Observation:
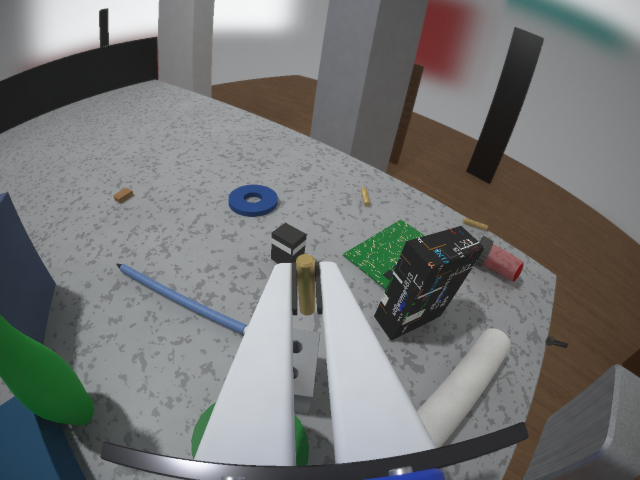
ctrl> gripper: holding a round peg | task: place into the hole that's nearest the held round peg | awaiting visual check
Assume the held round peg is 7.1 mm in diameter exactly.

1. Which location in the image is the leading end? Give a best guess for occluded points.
(307, 310)
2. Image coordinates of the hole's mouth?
(295, 346)
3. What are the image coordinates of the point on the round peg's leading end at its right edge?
(313, 310)
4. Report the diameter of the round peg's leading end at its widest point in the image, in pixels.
12
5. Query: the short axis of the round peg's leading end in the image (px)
10
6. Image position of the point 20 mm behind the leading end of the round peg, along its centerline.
(306, 281)
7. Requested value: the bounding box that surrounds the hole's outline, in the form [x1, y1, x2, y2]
[288, 340, 302, 352]
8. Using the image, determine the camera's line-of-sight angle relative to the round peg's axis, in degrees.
35
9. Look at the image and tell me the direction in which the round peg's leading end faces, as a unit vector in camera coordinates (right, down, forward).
[-0.03, 0.74, 0.67]
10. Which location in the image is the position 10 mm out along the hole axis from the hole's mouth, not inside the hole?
(296, 337)
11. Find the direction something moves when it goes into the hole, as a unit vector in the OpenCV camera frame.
[-0.14, 0.74, 0.66]
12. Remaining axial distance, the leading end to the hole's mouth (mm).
35.1 mm
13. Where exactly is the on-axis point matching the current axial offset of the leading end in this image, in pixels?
(300, 310)
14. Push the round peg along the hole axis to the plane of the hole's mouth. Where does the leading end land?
(301, 346)
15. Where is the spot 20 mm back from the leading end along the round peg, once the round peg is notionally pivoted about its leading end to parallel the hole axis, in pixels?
(311, 281)
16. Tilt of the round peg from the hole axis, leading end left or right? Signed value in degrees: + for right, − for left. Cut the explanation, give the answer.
6
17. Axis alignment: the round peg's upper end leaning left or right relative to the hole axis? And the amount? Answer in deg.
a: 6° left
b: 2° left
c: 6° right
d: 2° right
a
